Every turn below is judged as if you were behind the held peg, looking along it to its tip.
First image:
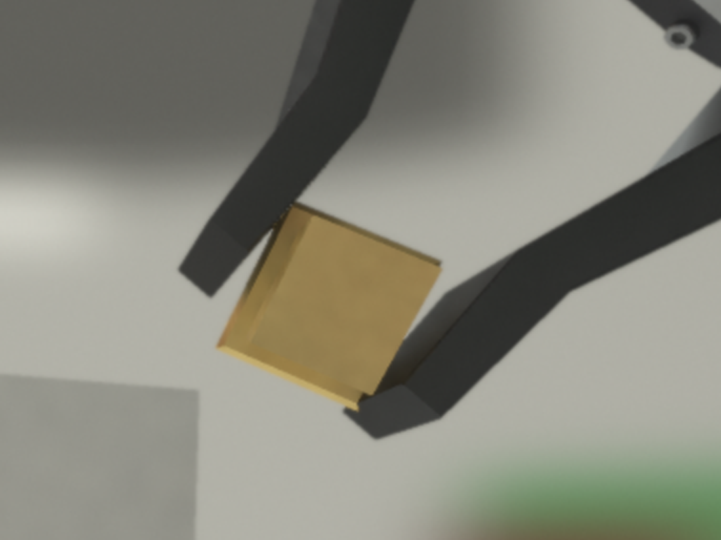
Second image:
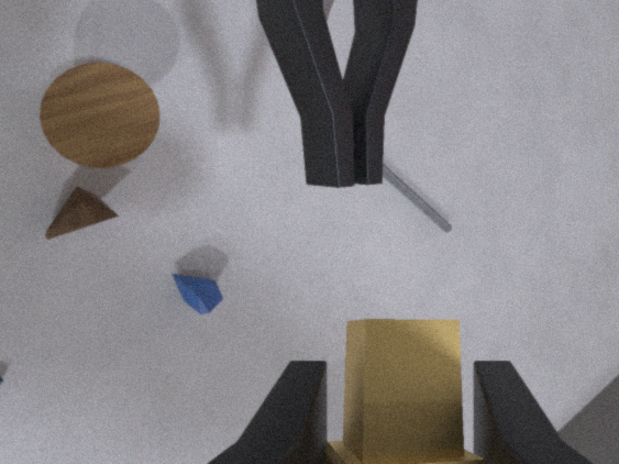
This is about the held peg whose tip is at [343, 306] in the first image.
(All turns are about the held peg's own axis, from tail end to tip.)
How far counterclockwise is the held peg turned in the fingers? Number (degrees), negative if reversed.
-16
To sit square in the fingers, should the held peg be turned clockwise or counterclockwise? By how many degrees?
counterclockwise, 16°
